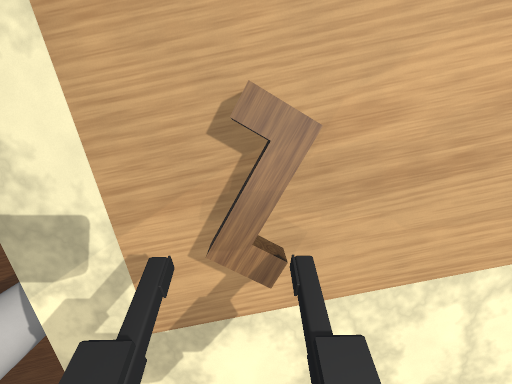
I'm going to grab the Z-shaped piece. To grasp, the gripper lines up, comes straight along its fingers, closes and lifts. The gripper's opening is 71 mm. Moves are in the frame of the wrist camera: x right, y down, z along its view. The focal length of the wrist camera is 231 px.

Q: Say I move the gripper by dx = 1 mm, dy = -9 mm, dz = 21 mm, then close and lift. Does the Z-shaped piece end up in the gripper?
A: Yes

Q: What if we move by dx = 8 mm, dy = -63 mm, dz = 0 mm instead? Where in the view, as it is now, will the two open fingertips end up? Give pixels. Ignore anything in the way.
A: (186, 156) and (303, 157)

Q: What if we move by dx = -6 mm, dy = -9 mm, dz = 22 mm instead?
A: (175, 239) and (277, 238)

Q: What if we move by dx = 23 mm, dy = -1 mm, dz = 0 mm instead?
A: (211, 260) and (328, 259)
